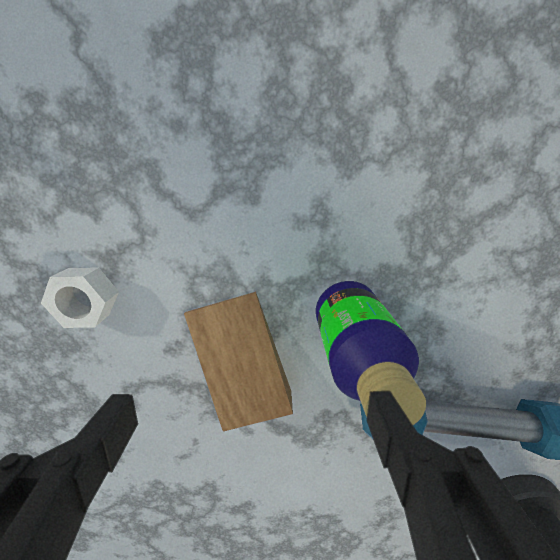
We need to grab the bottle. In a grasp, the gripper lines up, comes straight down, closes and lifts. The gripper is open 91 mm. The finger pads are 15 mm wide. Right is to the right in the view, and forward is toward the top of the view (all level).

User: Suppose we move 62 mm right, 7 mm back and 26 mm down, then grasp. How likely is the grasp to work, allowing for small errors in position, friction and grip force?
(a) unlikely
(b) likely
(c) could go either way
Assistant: b

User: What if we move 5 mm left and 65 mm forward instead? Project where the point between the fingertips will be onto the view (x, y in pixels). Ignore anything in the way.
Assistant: [229, 245]

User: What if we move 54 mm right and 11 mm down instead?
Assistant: [379, 388]

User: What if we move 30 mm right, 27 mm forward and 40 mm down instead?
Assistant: [318, 302]

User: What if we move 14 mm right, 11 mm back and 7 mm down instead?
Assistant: [286, 416]
